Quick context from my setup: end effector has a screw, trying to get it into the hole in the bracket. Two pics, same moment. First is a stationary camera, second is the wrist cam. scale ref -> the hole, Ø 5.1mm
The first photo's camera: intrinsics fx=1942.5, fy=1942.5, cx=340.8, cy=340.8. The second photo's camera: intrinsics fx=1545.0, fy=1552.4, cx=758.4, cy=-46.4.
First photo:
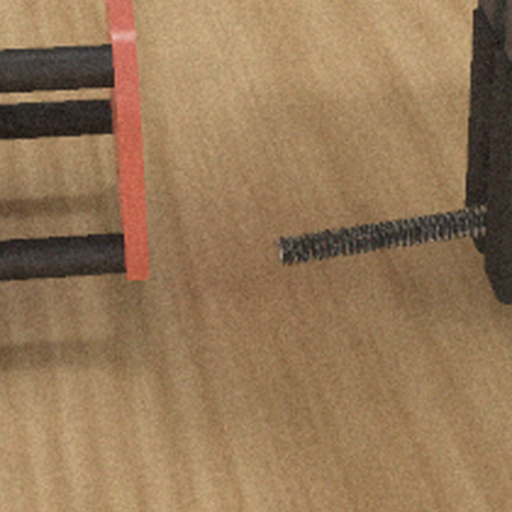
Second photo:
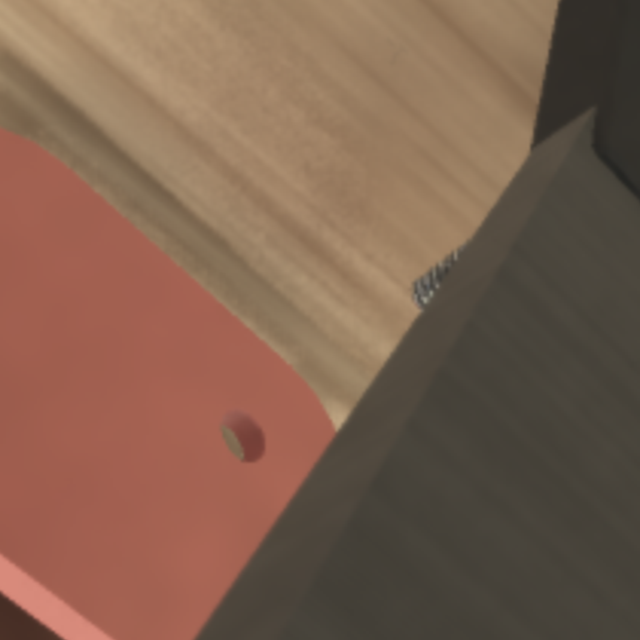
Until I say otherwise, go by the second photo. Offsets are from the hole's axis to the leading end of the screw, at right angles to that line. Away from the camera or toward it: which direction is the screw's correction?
Toward the camera.

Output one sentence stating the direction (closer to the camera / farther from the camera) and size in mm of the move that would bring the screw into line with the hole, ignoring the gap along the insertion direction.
Move it 9.8 mm closer to the camera.

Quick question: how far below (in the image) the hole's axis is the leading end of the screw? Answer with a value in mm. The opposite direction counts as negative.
-1.2

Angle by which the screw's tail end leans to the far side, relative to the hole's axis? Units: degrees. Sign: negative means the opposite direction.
-5
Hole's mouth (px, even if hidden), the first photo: (141,182)
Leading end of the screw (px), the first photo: (276,252)
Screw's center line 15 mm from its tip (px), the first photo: (391,234)
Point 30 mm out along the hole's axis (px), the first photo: (380,168)
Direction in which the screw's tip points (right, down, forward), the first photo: [-0.97, 0.16, -0.18]
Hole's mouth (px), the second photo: (243,435)
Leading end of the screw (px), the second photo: (425,299)
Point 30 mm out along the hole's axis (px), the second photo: (503,263)
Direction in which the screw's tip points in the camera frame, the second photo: [-0.74, 0.60, 0.31]
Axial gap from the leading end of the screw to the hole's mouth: 16.3 mm
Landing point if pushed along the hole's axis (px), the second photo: (294,386)
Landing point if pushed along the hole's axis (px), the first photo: (146,260)

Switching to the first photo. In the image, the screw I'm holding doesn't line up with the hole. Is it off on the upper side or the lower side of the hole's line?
lower

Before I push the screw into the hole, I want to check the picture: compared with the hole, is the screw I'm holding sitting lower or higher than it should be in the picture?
lower

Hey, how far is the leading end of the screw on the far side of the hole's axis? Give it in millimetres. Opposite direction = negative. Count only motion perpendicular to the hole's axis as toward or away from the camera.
1.6
